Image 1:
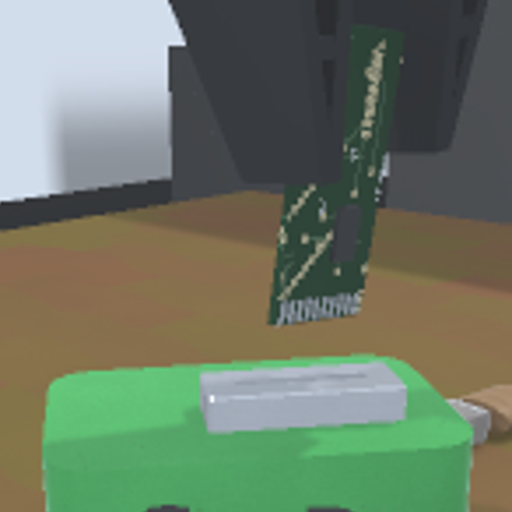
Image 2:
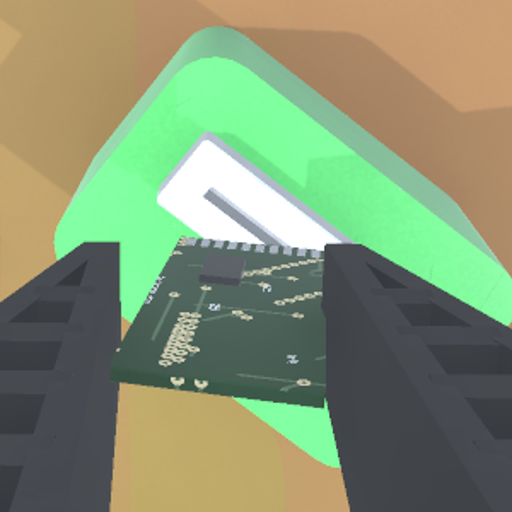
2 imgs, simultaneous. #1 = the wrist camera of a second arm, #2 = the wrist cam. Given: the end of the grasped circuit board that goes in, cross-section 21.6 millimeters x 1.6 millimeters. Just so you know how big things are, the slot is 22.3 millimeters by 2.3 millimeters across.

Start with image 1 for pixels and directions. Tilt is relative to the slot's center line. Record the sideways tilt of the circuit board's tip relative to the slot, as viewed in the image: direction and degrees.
Left, 7°

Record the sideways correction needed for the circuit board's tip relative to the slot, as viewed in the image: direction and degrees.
Right, 7°

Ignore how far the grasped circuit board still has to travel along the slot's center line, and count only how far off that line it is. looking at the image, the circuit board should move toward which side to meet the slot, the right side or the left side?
the left side

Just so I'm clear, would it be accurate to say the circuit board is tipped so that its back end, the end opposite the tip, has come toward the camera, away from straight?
No
